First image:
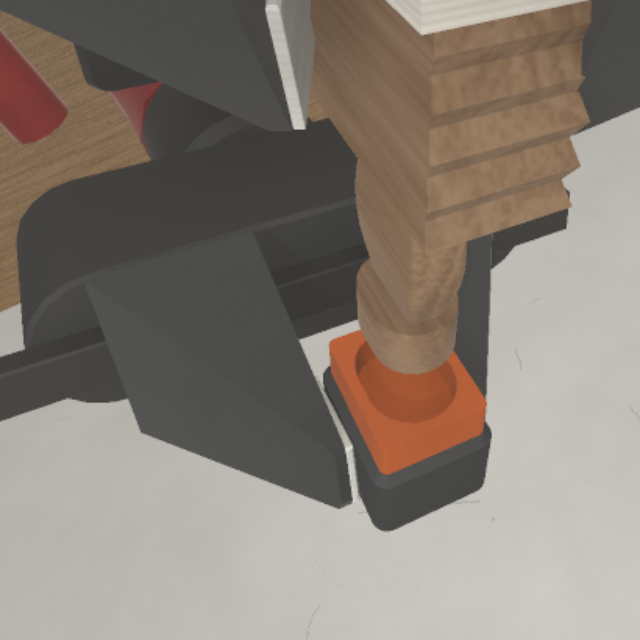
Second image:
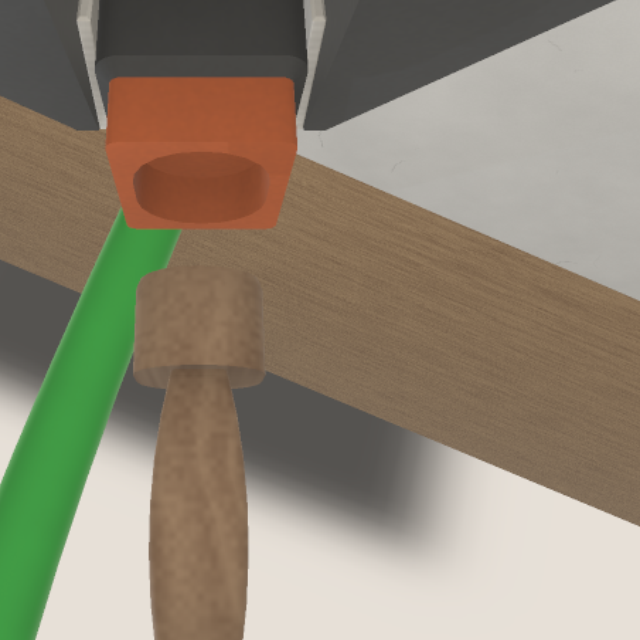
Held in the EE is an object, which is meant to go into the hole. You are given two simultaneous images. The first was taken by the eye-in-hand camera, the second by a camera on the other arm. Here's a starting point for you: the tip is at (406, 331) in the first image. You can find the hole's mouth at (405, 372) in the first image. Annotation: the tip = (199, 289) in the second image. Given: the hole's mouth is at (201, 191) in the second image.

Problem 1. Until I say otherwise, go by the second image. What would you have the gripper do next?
It's lined up and straight, so guide it straight in.
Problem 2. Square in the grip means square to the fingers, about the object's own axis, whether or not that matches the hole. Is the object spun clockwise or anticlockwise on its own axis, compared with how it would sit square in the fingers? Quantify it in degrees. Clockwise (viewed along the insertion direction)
27 degrees anticlockwise
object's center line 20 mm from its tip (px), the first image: (408, 233)
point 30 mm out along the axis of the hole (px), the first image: (408, 235)
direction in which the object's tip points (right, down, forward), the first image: [-0.03, 0.75, 0.66]
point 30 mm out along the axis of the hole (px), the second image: (201, 489)
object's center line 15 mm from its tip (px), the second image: (199, 442)
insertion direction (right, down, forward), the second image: [0.00, -0.93, 0.37]
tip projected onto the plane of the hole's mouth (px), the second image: (199, 193)
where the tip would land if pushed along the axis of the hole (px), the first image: (405, 375)
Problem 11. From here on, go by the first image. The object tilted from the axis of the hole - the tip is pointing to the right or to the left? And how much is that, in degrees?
0 degrees
